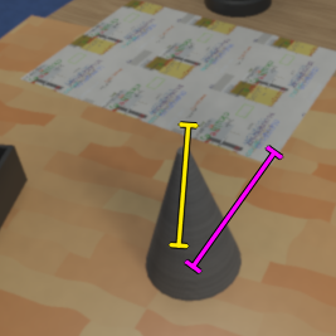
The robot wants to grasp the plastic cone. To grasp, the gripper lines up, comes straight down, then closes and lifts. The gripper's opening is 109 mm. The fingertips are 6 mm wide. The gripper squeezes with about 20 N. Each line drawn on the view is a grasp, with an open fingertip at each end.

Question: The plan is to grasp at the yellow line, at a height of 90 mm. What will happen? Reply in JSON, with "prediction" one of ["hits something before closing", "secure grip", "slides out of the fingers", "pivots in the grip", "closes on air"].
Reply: {"prediction": "secure grip"}
